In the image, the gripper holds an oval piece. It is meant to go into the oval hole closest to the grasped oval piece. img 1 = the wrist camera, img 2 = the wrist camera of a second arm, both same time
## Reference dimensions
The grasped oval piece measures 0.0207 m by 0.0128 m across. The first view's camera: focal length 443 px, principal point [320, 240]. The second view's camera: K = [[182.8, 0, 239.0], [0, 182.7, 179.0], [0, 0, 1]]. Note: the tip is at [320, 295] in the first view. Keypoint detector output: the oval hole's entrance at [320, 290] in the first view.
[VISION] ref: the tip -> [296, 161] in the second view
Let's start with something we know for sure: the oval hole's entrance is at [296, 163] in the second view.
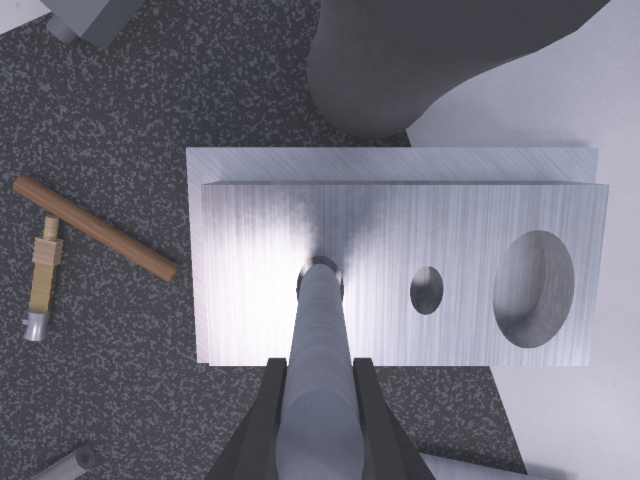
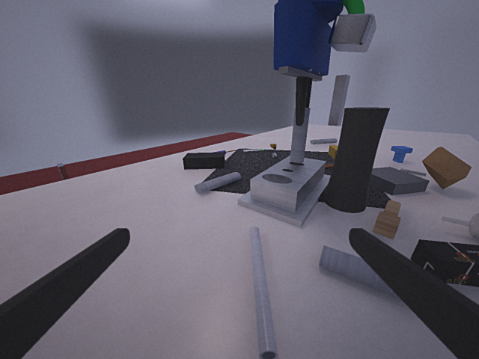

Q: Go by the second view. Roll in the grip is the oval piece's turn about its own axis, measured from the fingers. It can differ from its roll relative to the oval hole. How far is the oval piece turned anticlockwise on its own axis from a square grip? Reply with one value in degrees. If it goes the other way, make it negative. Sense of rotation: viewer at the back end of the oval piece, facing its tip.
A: 0
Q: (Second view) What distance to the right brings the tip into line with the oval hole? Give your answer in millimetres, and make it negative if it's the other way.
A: +0.5
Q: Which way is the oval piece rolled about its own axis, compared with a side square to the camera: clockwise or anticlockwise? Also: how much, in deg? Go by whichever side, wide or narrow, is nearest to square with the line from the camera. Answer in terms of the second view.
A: Hard to tell from this view: somewhere between 34° clockwise and 0°. A closer look or another angle would help.
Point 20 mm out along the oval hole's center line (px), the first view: [320, 311]
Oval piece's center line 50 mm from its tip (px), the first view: [320, 371]
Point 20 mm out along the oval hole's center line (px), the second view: [298, 150]
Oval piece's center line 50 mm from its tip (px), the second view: [300, 127]
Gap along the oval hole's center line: 3.8 mm
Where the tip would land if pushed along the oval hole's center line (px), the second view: [296, 163]
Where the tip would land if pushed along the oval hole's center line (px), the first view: [320, 292]
